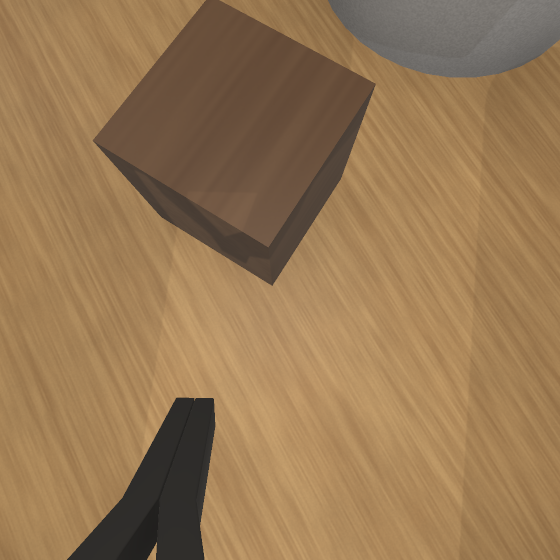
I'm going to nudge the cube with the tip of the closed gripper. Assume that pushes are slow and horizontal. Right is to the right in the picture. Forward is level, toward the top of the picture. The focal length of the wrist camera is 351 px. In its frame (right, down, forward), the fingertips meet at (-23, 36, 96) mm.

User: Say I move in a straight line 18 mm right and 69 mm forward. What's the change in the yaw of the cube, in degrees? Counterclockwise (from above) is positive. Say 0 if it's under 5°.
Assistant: 20

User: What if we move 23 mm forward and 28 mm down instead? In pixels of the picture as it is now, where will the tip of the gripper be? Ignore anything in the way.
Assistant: (216, 331)
